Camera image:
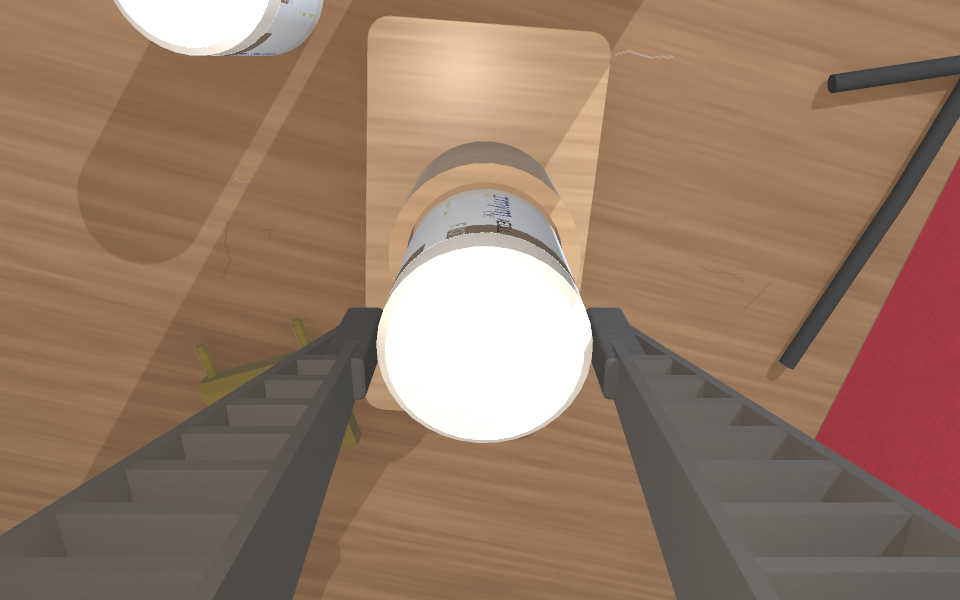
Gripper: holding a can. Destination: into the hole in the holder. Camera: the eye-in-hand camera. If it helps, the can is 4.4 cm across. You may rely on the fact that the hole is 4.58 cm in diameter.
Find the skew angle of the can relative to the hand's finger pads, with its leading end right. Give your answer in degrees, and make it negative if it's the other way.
0
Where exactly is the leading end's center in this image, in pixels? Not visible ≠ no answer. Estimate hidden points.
(484, 263)
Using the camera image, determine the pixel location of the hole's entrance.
(484, 260)
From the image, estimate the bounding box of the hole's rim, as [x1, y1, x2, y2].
[407, 182, 562, 331]
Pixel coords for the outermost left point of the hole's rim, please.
(406, 260)
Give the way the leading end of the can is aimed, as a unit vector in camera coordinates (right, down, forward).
[0.00, -0.35, 0.94]
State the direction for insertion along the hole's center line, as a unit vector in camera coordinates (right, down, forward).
[0.00, -0.35, 0.94]
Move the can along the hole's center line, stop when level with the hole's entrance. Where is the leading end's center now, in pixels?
(484, 260)
